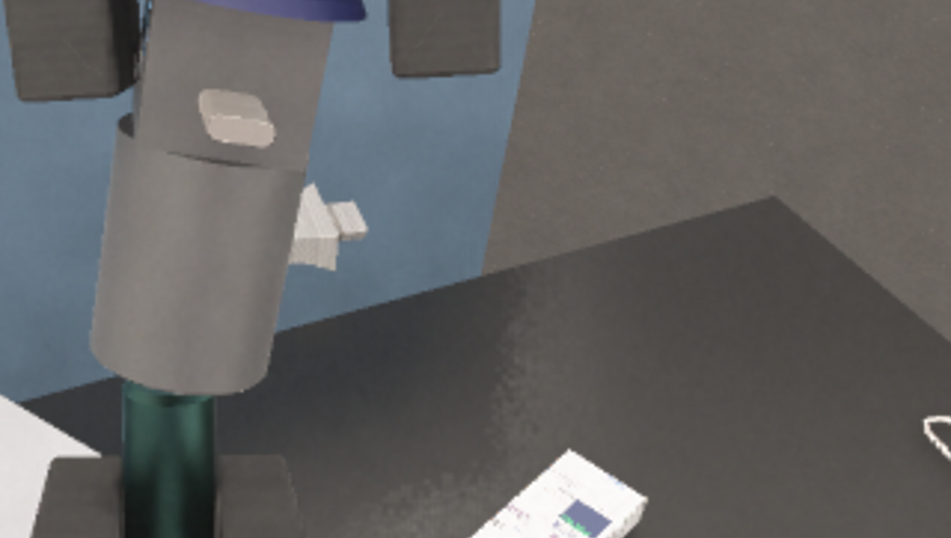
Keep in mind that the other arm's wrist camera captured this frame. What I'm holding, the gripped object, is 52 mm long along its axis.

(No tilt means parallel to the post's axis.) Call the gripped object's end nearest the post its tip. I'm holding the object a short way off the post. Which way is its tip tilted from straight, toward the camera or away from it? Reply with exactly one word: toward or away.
away

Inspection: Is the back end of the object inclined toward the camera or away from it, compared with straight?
The back end is inclined 4° toward the camera.

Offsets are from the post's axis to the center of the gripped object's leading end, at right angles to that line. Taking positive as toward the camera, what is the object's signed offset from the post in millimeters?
+13.0 mm

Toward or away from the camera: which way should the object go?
Away from the camera

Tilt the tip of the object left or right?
Right

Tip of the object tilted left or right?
Left

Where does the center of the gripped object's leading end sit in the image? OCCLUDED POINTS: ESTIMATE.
(179, 356)

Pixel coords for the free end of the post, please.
(168, 380)

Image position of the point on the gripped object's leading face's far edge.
(179, 322)

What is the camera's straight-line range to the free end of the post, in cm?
14.2 cm

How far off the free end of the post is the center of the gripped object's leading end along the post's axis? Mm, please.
7.9 mm

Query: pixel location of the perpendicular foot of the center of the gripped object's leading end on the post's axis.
(168, 317)

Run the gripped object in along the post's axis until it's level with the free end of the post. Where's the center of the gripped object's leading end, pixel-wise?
(178, 424)

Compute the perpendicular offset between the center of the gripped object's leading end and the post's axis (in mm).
13.0 mm
